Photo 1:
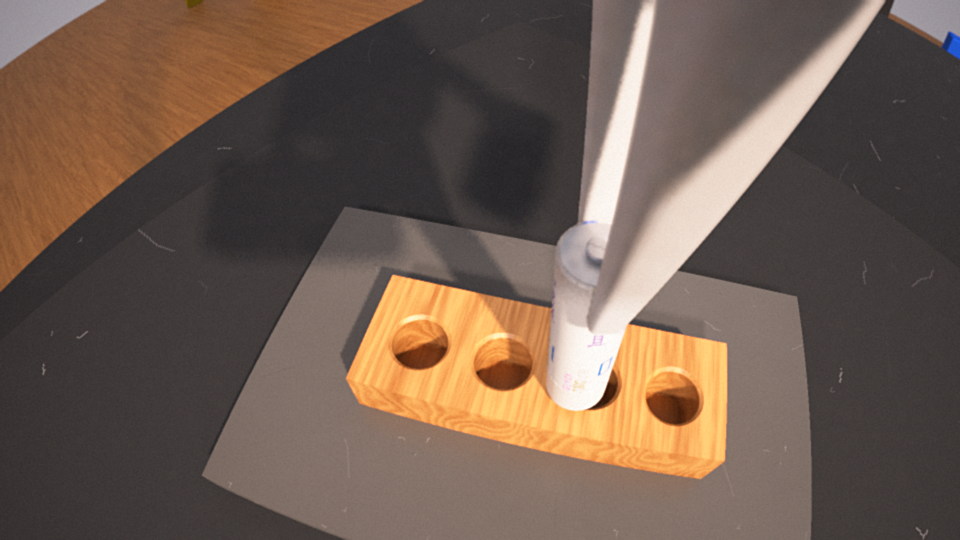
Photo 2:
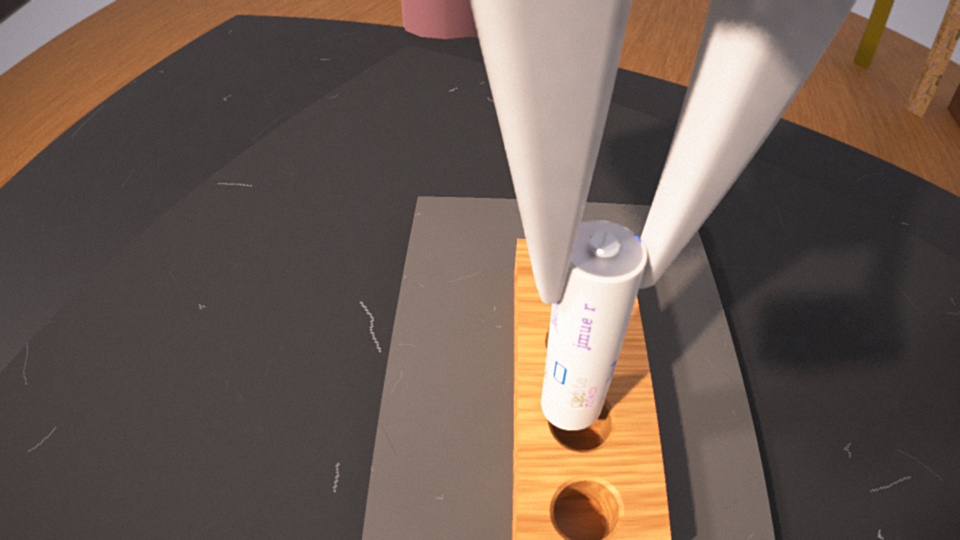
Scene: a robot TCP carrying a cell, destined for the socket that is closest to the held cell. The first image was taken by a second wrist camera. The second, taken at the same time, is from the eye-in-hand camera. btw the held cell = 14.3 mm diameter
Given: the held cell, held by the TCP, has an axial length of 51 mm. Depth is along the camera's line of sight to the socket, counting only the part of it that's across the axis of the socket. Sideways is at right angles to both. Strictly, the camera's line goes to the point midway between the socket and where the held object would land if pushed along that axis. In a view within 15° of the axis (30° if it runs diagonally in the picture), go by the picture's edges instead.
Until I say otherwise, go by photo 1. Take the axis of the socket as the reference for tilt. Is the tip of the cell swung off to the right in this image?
Yes.

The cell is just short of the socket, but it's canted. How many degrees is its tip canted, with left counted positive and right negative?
-3°

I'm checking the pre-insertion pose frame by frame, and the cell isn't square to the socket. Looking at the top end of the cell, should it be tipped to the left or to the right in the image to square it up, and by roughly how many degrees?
To the right, about 3°

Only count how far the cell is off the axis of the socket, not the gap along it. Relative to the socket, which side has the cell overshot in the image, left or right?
Left

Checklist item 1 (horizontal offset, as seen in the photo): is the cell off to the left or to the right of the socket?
Left

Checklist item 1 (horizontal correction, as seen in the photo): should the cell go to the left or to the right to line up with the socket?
Right

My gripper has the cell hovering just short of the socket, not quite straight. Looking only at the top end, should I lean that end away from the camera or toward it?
Away from the camera.

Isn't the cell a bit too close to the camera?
Yes
